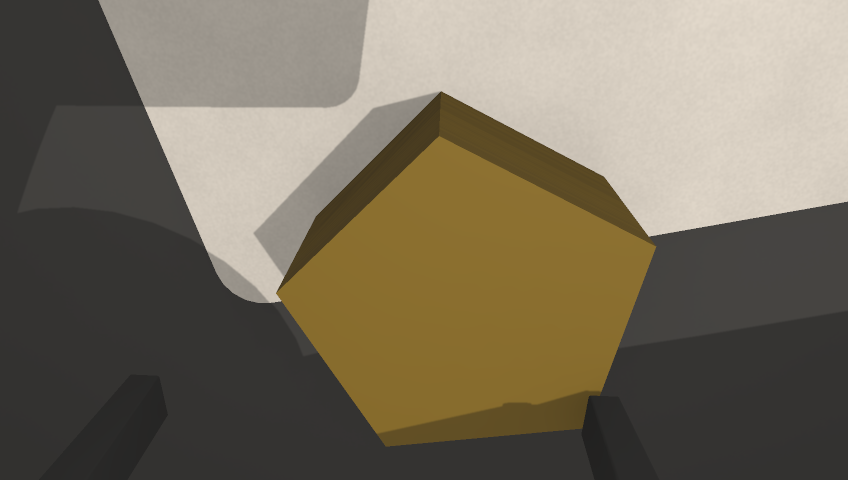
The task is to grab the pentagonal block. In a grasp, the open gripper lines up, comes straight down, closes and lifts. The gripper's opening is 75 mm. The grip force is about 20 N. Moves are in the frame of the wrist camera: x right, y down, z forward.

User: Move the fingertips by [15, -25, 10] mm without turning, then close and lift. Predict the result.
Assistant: It's held firmly, and lifts cleanly.
